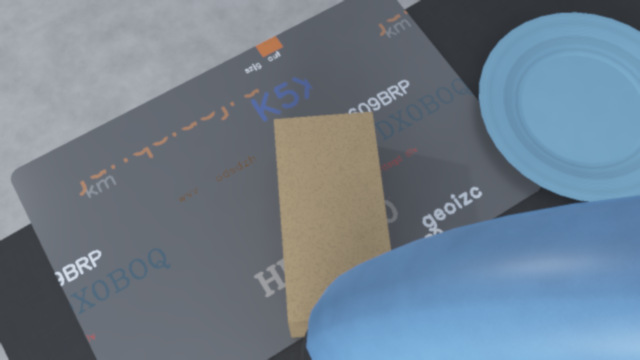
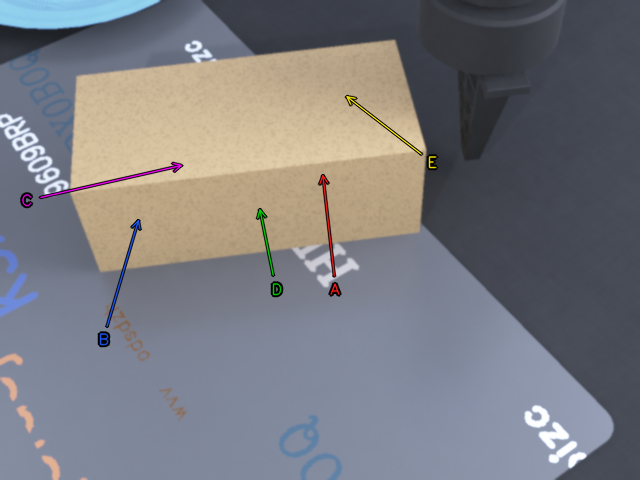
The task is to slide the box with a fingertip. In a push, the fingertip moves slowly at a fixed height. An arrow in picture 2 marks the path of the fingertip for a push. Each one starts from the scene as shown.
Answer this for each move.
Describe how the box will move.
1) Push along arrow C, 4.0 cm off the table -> It slides along with almost no turn.
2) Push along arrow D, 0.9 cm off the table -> It slides along with almost no turn.
